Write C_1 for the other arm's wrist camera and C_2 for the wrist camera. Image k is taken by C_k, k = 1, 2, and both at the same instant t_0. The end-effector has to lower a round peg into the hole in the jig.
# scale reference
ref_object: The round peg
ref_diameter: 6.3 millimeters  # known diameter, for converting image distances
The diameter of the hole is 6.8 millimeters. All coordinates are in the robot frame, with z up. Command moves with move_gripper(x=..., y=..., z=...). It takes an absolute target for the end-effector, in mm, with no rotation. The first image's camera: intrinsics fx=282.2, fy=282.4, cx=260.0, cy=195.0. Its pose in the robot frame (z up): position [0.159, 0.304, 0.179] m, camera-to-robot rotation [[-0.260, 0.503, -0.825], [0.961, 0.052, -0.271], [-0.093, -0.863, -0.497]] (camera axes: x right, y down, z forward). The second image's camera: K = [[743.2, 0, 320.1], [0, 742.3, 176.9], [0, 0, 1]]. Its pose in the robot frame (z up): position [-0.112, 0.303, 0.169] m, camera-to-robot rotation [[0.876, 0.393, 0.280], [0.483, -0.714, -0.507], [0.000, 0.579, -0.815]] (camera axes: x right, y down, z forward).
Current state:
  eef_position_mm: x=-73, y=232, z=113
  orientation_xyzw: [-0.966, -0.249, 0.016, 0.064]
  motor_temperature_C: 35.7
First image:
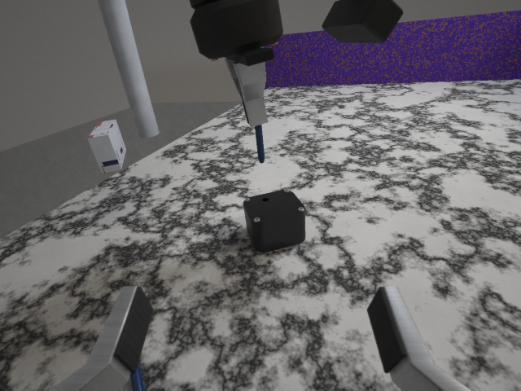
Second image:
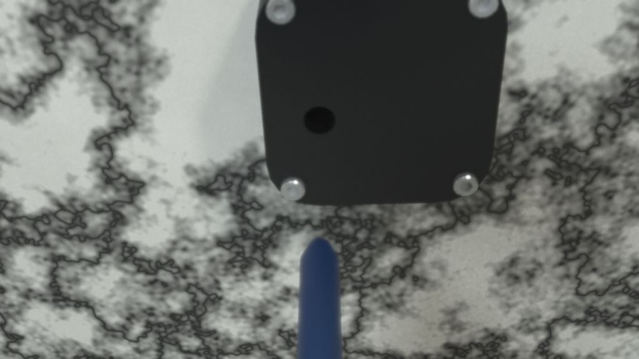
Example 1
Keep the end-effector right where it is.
move_gripper(x=-73, y=232, z=113)
